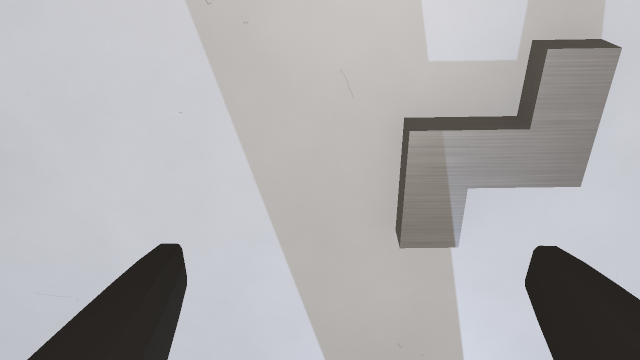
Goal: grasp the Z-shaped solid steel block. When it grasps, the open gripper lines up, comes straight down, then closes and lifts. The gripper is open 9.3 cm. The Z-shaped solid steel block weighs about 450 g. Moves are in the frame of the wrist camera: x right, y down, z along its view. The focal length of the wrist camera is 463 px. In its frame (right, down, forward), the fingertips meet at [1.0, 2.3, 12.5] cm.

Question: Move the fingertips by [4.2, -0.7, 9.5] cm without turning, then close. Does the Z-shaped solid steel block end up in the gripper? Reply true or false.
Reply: true

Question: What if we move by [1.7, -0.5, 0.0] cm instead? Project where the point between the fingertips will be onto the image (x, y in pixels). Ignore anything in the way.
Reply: [420, 245]

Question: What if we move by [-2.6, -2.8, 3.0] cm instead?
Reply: [272, 162]

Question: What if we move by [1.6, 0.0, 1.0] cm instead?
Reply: [410, 258]

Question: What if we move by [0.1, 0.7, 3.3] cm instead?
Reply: [351, 266]
